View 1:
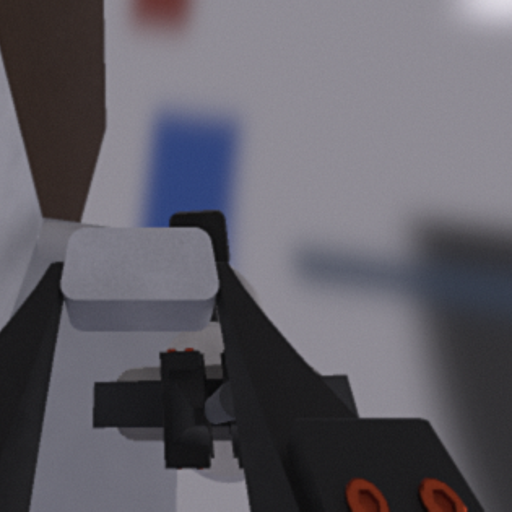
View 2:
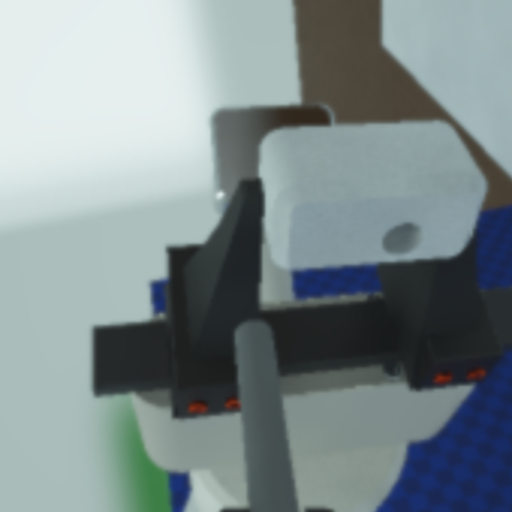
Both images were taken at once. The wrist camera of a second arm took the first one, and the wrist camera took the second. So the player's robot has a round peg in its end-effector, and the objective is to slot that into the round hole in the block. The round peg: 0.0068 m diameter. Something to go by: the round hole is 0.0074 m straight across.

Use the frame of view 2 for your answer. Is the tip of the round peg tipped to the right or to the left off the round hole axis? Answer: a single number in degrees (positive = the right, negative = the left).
0
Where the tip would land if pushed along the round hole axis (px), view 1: [235, 397]
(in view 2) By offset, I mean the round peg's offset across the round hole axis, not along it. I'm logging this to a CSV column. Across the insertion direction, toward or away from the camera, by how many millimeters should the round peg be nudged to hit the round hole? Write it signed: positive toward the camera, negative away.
13
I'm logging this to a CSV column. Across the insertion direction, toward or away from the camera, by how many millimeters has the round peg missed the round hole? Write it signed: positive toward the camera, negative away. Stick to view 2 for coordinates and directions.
-13
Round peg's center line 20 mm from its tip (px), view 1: [224, 404]
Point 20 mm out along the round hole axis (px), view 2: [441, 328]
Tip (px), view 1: [234, 398]
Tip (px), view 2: [253, 334]
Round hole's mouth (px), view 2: [402, 239]
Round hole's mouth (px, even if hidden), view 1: [124, 305]
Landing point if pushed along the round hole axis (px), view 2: [252, 331]
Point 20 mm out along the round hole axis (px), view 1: [126, 338]
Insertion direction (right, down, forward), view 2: [-0.18, -0.67, 0.72]
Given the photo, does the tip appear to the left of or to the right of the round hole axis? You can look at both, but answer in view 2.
Left
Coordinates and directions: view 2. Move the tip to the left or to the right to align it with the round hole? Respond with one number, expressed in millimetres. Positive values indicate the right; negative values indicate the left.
30
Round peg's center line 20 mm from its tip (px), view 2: [262, 413]
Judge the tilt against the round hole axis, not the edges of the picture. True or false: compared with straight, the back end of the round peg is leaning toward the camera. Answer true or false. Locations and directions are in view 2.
true
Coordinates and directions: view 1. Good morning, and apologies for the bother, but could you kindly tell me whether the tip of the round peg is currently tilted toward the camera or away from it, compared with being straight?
Toward
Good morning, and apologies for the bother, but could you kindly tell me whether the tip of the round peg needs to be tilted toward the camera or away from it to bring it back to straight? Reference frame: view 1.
Away
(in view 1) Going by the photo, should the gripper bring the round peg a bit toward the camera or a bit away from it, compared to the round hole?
A bit away from the camera, 14 mm.
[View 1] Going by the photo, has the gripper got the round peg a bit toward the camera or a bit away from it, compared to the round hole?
A bit toward the camera, 14 mm.
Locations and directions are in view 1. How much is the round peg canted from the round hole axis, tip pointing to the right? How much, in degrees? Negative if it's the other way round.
-1
